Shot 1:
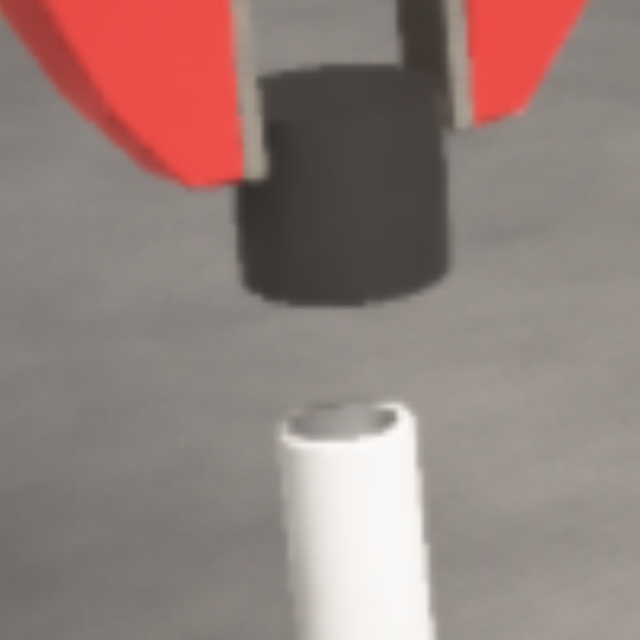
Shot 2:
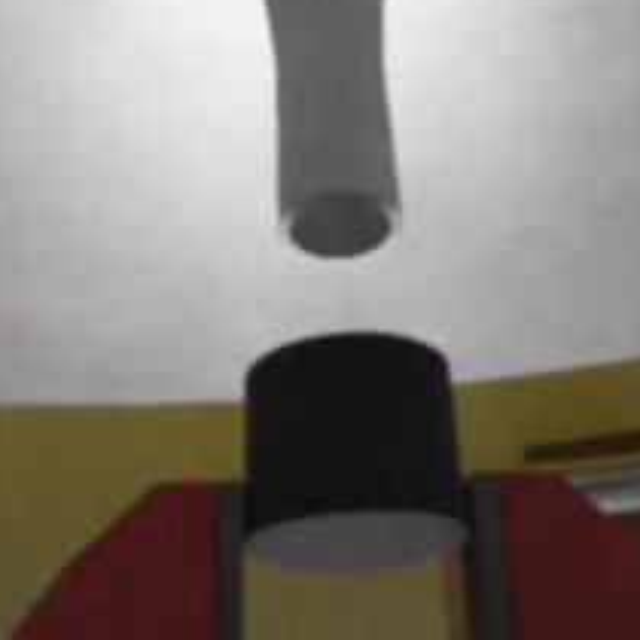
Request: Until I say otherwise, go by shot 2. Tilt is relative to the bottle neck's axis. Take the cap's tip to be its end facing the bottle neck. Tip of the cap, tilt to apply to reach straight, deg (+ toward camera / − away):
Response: -2°
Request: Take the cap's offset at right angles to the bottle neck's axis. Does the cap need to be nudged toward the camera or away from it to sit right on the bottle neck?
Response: Toward it
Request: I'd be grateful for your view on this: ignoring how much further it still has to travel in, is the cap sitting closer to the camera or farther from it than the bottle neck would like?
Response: farther
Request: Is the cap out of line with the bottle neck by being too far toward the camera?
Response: No
